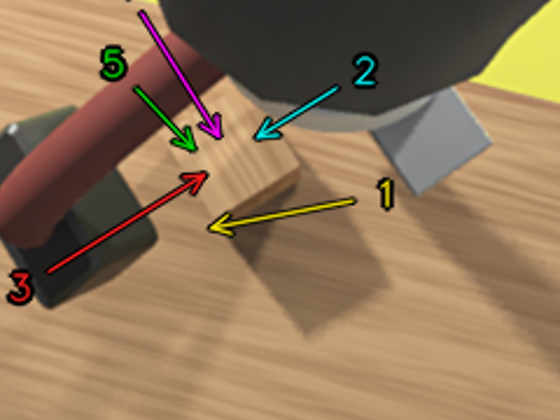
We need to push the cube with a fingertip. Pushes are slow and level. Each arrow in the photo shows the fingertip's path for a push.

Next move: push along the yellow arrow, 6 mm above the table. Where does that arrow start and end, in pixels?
From [353, 200] to [211, 228]

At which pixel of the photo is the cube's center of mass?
[233, 157]

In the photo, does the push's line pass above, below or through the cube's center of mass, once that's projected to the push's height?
Below it

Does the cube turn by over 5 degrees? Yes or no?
Yes
